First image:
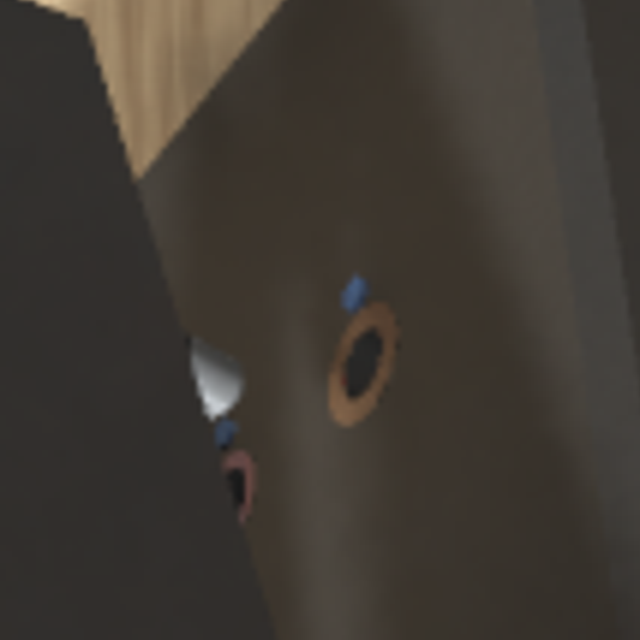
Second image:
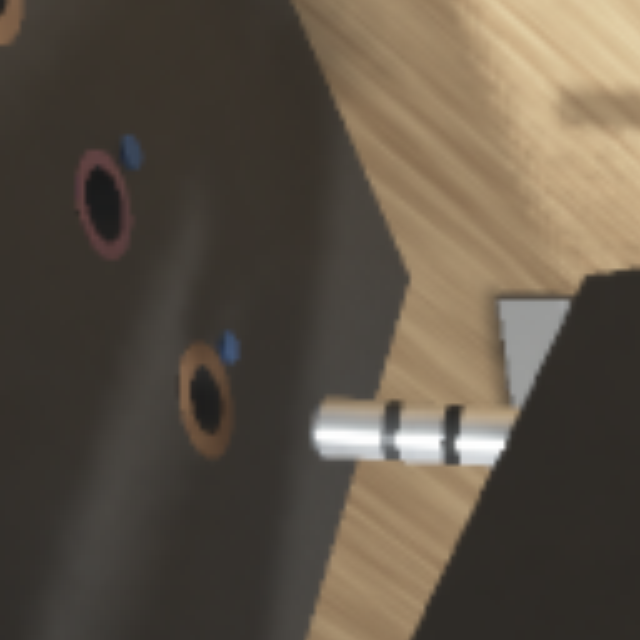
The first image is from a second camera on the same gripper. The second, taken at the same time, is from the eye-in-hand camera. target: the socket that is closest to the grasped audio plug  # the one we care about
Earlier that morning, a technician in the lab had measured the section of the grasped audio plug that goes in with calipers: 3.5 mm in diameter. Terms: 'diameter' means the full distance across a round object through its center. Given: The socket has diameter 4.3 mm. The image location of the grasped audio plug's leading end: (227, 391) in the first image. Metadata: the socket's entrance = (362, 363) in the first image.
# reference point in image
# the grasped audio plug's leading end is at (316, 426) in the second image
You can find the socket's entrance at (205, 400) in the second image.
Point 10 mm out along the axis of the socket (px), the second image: (361, 378)
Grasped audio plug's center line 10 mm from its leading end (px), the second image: (486, 436)
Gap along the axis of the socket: 8 mm
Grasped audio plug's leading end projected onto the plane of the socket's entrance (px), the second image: (182, 444)
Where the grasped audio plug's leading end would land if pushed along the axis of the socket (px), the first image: (361, 436)
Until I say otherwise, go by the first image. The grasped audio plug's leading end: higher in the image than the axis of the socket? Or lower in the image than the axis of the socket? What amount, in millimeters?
Lower, 4 mm
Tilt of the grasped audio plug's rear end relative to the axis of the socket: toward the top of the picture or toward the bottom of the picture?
Up
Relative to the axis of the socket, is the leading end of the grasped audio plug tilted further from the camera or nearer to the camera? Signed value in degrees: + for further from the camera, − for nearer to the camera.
11
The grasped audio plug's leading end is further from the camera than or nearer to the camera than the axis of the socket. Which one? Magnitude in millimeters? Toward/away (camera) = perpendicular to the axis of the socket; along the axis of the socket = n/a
Nearer, 3 mm
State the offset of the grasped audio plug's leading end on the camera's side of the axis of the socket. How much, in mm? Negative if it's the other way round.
3
